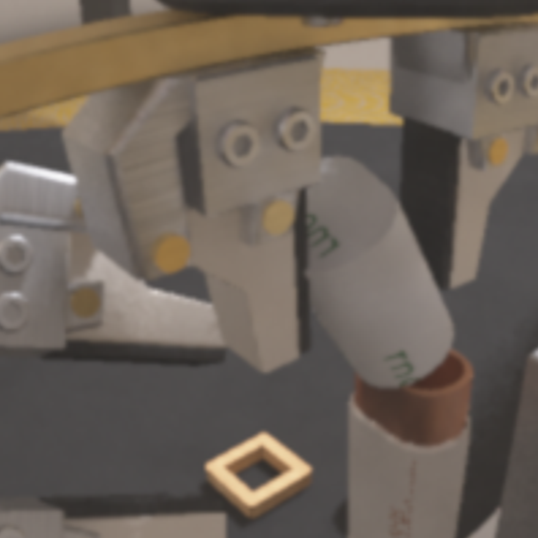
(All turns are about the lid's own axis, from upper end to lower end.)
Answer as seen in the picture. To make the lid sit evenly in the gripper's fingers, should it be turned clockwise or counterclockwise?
counterclockwise
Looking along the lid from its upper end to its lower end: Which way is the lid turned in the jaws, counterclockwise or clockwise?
clockwise
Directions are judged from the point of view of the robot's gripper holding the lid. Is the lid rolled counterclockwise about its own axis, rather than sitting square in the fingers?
no
